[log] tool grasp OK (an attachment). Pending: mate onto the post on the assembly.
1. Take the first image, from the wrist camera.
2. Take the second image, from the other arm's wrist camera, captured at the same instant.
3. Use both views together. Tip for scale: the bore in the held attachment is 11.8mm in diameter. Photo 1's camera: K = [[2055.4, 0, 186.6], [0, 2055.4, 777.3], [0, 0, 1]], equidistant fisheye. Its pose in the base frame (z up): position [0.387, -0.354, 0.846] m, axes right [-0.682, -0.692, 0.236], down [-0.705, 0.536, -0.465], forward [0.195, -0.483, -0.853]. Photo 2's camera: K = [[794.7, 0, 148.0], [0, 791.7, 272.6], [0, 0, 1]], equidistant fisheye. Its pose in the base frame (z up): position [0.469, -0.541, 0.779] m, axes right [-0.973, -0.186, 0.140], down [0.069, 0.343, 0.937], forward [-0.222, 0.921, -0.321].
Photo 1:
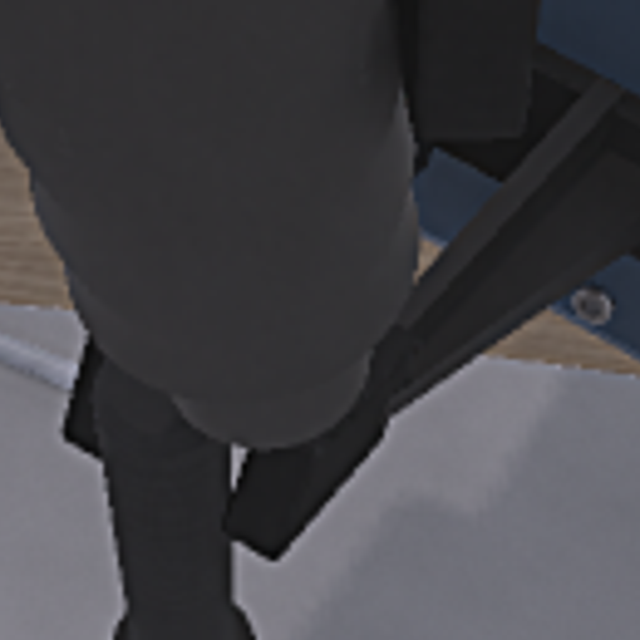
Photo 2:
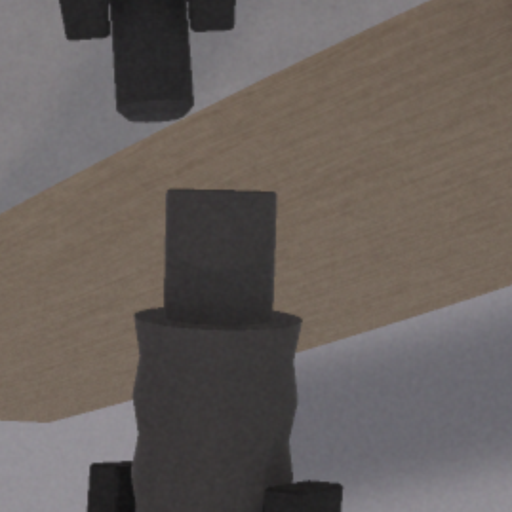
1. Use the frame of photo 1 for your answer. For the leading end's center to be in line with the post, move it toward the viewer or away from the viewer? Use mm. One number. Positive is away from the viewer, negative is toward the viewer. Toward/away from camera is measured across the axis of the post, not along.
+2.9
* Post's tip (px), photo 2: [156, 117]
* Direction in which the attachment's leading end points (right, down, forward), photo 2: [0.02, -1.00, -0.09]
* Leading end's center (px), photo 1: [266, 355]

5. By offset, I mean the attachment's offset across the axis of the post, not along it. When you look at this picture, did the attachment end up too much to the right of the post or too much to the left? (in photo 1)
right

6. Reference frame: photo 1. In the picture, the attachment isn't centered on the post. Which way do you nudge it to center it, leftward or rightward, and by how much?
Leftward, 8.2 mm
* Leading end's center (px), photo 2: [221, 190]
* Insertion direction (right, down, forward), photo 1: [0.03, 0.24, 0.97]
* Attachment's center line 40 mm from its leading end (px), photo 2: [212, 467]
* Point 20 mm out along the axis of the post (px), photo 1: [150, 267]
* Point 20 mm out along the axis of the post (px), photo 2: [165, 257]
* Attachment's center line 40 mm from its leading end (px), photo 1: [197, 54]
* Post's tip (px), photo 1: [160, 387]

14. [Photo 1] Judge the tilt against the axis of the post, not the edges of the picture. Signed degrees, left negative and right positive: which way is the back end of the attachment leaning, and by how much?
-6.1°

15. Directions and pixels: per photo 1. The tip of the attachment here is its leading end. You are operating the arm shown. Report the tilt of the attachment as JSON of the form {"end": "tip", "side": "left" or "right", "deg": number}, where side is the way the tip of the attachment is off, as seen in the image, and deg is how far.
{"end": "tip", "side": "right", "deg": 6.1}
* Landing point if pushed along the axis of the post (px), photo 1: [265, 417]
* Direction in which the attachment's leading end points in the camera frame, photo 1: [0.13, 0.24, 0.96]
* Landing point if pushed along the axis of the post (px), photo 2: [215, 111]
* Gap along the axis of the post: 11.1 mm

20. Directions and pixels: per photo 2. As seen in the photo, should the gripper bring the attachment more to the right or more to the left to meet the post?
It should bring it more to the left.

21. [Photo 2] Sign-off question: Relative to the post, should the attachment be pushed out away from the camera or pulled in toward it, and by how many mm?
Out away from the camera, 1.9 mm

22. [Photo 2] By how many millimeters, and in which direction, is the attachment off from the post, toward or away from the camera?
1.9 mm toward the camera
